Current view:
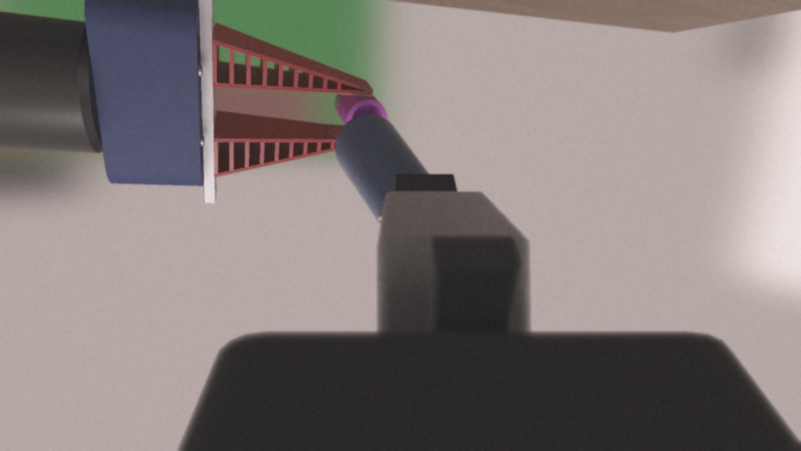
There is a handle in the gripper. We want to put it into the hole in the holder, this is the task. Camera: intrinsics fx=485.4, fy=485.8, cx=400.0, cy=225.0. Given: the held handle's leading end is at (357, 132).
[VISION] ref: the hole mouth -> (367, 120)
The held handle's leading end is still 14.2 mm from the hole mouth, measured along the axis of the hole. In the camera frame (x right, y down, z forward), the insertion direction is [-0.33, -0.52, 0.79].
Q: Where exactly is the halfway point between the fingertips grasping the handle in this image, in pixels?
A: (423, 221)

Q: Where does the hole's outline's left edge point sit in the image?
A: (351, 122)

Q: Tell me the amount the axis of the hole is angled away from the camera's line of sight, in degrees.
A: 26

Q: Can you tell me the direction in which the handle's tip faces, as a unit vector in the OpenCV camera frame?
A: [-0.33, -0.51, 0.79]

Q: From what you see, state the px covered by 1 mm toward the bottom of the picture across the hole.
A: 1.8

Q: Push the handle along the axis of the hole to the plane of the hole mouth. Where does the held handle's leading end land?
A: (350, 122)

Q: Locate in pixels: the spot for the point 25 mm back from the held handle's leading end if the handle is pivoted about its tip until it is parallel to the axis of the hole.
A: (371, 152)
